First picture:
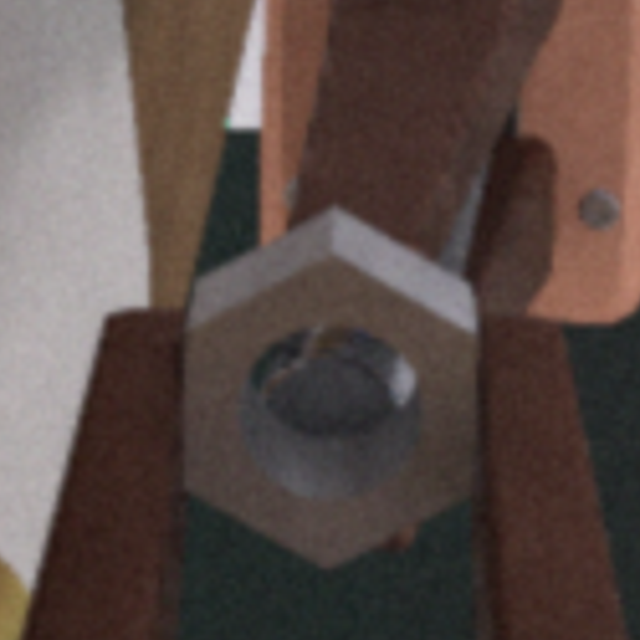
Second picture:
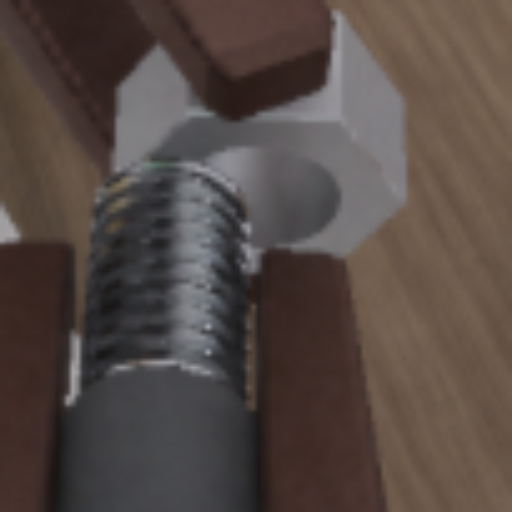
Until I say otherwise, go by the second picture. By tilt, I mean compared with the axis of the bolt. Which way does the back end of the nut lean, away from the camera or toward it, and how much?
Toward the camera, 7 degrees.
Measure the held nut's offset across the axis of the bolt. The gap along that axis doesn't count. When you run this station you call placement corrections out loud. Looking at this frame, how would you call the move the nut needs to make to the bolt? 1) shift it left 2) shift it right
1
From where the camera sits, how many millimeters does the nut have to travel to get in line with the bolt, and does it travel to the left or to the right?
7 mm, to the left
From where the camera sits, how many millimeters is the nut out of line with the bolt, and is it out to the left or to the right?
7 mm, to the right
